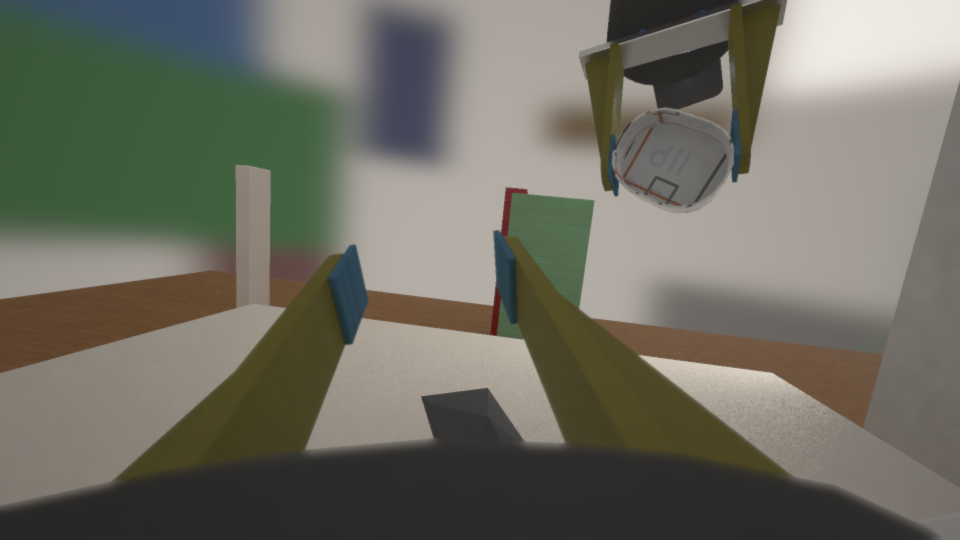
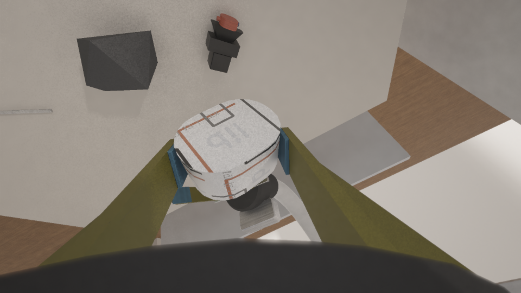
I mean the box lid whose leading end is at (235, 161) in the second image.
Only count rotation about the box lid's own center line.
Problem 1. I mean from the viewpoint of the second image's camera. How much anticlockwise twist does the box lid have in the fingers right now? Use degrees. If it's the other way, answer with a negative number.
32
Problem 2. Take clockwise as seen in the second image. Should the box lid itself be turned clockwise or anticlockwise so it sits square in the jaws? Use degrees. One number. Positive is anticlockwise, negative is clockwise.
-32
